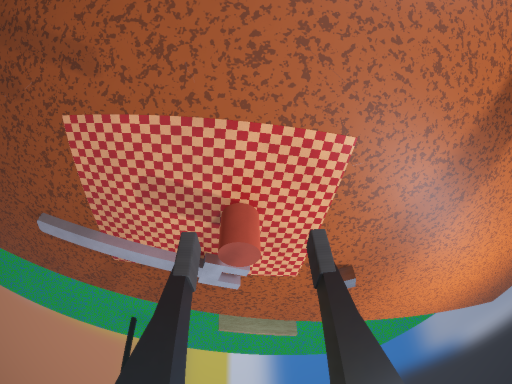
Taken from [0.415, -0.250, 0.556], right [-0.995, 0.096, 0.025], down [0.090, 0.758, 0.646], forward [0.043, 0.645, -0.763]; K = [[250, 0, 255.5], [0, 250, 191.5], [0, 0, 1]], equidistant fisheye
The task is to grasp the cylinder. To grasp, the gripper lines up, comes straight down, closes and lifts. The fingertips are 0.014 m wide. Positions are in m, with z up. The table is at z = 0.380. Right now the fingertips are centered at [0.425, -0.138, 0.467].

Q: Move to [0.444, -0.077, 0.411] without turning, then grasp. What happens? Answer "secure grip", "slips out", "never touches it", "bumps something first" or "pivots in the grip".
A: secure grip

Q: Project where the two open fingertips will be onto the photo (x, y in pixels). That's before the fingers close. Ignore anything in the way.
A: [204, 236] and [273, 235]

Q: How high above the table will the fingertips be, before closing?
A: 0.031 m

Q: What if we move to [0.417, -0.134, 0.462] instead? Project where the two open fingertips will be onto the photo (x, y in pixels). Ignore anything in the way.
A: [214, 238] and [318, 235]

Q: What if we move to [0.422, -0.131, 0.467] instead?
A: [206, 248] and [311, 245]

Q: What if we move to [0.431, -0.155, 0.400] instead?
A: [198, 155] and [283, 153]

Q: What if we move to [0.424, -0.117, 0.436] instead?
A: [213, 226] and [300, 224]
